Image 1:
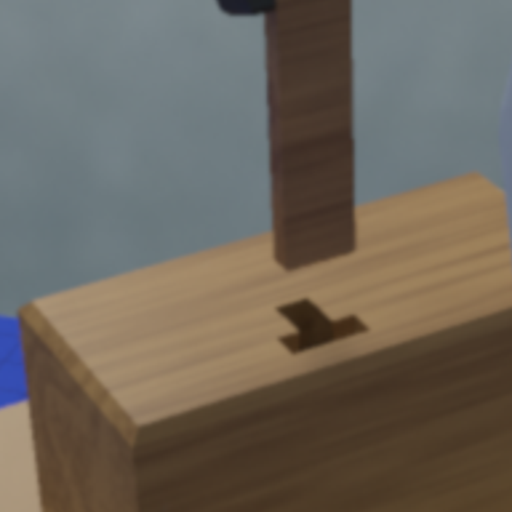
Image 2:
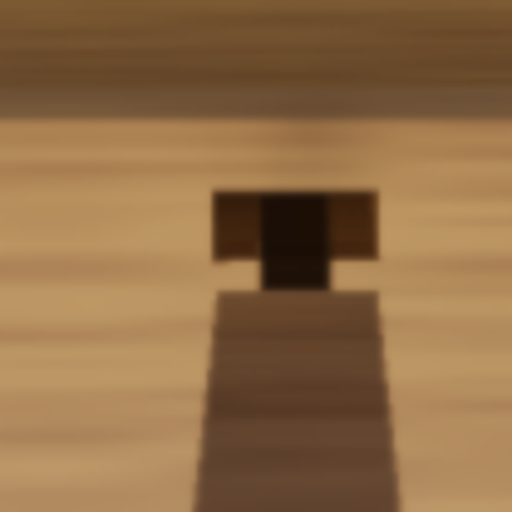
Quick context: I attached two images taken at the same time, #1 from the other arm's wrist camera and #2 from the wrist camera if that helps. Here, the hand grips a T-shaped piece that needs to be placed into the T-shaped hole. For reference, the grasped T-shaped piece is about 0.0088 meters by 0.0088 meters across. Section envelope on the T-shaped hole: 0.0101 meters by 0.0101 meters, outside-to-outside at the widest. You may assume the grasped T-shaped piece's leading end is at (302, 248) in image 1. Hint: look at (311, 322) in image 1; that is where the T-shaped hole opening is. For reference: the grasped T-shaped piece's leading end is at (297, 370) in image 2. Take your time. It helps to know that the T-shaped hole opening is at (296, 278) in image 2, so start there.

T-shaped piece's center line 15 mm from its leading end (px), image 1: (299, 129)
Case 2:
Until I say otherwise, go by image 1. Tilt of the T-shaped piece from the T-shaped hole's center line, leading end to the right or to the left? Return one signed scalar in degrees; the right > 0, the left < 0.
-1
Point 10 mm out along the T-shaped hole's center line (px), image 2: (298, 349)
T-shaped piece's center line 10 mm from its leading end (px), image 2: (297, 457)
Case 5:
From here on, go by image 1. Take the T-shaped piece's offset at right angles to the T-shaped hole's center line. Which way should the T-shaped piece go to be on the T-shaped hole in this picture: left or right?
right
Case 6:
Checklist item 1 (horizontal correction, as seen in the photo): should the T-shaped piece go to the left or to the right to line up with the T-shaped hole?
Right
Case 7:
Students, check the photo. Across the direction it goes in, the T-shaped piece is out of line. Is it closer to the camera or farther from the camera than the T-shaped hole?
Farther
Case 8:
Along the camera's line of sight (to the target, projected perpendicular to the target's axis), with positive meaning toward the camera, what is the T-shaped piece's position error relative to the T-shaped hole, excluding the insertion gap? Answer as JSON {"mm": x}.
{"mm": -1.4}
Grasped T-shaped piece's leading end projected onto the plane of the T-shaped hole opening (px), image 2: (295, 305)
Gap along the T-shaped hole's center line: 0.90 cm
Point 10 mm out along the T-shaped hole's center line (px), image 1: (308, 246)
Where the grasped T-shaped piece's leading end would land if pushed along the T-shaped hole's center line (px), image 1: (305, 316)
